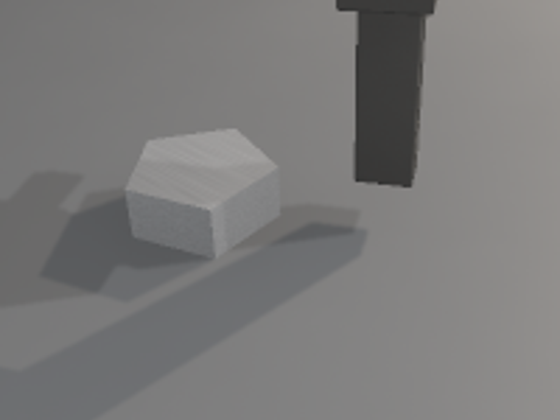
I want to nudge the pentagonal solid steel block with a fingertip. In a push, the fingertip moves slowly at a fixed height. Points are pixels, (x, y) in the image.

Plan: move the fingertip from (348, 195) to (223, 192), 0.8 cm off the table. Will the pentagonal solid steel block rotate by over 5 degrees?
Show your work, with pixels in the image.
In the image, it goes mostly left.
The center of mass is at (202, 189).
The push's line passes through the center of mass.
Pushing left, through the center of mass, slides it with almost no turn.
Answer: No
